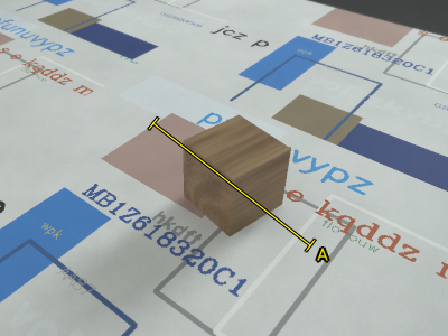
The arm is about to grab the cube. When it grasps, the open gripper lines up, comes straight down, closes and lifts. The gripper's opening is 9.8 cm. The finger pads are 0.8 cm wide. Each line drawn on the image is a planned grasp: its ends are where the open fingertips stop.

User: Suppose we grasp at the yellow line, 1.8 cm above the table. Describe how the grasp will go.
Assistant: It's held firmly, and lifts cleanly.
